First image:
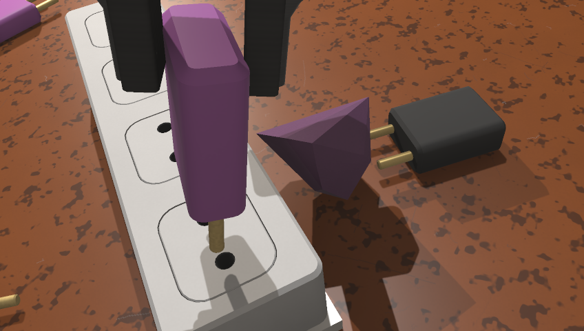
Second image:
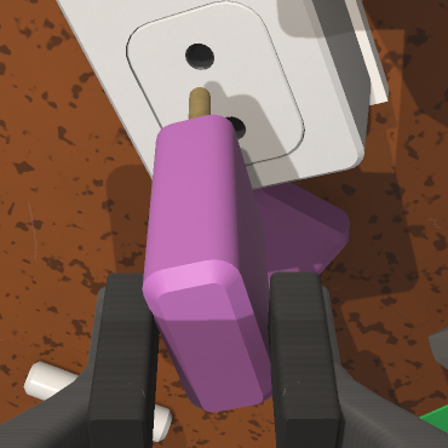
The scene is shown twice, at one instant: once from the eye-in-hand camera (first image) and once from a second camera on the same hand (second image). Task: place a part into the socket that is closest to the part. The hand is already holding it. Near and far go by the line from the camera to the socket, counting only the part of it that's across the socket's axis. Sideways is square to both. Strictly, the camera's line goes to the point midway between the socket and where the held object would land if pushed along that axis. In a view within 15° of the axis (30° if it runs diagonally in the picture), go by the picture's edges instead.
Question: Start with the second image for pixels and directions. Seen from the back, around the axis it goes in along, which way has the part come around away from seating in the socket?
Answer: Clockwise
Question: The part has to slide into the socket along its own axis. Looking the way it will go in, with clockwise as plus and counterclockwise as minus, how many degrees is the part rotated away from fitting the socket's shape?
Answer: +7°
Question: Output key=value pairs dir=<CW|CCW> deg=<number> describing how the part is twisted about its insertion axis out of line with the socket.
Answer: dir=CW deg=7
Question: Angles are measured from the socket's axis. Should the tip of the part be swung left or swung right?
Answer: It should be swung right.
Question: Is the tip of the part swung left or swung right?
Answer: It's swung left.
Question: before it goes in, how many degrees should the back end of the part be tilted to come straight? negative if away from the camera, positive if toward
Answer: -6°
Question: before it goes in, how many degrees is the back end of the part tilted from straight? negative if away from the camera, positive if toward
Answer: +6°
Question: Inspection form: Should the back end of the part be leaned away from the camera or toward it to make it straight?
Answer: The back end should be leaned 6° away from the camera.
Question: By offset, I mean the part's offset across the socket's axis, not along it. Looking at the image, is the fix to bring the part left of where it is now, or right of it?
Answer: The fix is to bring it left.
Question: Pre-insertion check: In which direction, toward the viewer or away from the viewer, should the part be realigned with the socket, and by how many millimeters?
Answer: Toward the viewer, 2 mm
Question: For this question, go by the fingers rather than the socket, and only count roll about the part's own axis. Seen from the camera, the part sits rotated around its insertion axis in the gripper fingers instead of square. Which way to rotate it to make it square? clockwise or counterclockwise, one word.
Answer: clockwise
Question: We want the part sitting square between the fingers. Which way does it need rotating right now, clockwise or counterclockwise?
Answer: It needs rotating clockwise, by 15°.
